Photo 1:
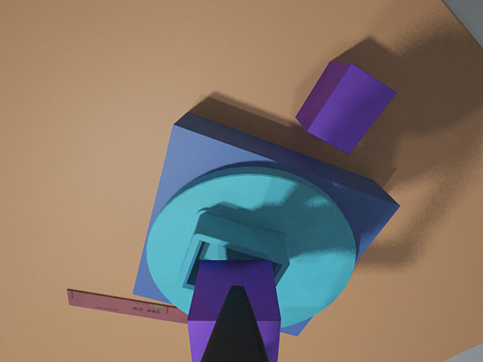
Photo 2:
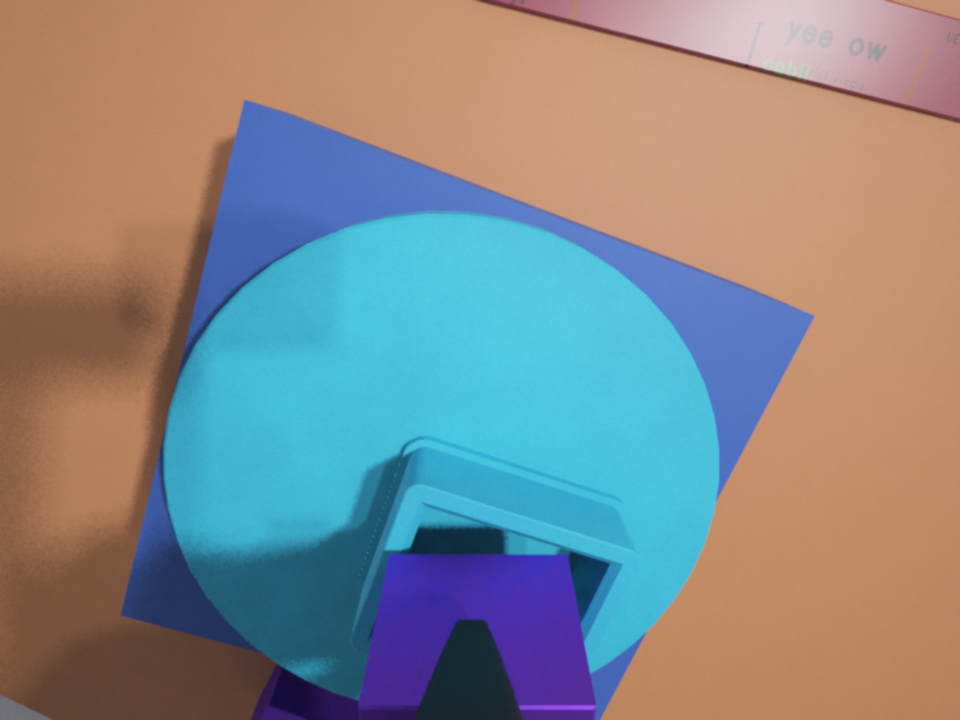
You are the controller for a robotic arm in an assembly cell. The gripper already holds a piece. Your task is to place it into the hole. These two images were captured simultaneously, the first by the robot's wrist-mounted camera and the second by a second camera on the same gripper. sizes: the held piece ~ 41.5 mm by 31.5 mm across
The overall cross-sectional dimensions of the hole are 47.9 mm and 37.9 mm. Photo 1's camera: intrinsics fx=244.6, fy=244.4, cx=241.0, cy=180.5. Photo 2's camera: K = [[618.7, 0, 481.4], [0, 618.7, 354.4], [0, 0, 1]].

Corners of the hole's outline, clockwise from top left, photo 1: x=201, y=243, x=278, y=265, x=255, y=304, x=185, y=286
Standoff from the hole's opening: 0.20 cm
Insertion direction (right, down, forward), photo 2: [-0.03, -0.29, 0.96]
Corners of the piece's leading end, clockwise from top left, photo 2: x=391, y=554, x=565, y=554, x=559, y=653, x=398, y=653
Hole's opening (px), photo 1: x=230, y=276
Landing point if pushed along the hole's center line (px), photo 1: x=236, y=277
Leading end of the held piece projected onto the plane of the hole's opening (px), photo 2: x=478, y=600
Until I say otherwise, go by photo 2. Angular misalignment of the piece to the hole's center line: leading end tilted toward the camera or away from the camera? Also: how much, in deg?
Toward, 5°
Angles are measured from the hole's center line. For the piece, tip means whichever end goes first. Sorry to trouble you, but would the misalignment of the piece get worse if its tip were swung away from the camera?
No
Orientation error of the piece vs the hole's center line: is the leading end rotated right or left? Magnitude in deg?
Right, 2°
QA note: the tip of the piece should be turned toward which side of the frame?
Left
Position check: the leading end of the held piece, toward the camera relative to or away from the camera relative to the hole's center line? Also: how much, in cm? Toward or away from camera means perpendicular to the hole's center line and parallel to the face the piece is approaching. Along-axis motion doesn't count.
Toward, 0.11 cm
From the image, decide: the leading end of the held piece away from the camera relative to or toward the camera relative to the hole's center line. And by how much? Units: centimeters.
Toward, 0.11 cm
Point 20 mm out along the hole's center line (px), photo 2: x=497, y=666
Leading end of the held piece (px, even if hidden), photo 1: x=236, y=280
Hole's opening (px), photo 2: x=493, y=603
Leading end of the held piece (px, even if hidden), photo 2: x=478, y=605
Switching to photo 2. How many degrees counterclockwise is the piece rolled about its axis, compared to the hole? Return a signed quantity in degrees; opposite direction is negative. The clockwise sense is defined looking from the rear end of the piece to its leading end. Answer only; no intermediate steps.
20
